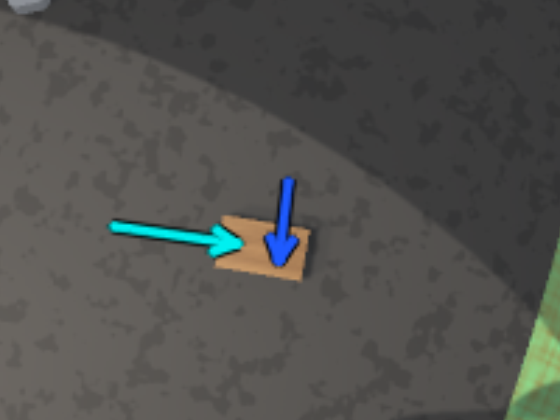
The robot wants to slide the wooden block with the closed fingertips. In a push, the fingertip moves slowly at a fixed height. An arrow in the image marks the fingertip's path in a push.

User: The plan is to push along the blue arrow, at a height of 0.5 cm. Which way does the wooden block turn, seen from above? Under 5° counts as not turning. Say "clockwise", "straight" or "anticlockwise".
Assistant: clockwise

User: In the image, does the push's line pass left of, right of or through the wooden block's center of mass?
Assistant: Right of it

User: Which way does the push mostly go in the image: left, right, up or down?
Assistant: down

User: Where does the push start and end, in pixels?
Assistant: From (288, 181) to (278, 260)
